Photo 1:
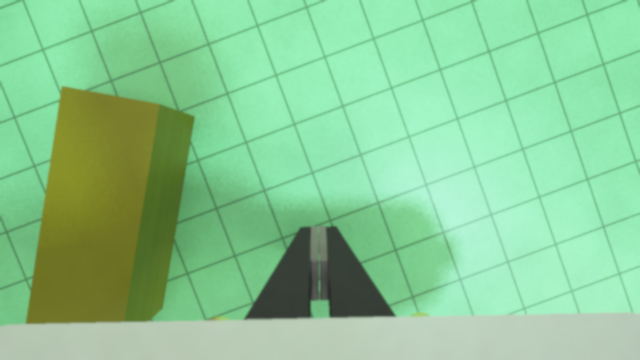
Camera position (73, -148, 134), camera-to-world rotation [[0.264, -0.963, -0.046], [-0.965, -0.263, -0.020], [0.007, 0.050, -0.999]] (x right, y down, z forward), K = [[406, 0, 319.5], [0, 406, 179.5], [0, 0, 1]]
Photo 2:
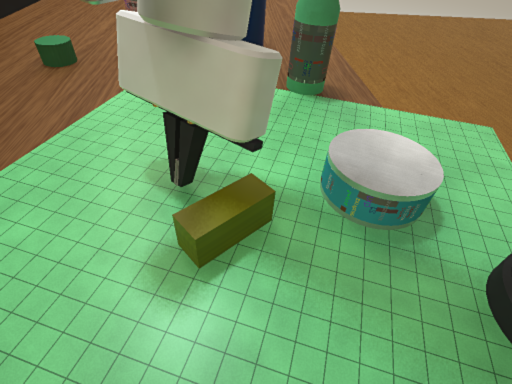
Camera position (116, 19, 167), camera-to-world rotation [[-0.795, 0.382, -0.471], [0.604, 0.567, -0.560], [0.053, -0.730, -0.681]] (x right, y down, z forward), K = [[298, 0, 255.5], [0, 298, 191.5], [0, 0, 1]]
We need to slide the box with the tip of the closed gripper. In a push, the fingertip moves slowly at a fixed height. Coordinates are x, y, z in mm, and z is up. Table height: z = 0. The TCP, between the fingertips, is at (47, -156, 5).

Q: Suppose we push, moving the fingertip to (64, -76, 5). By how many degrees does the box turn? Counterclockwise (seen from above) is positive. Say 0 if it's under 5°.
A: 27
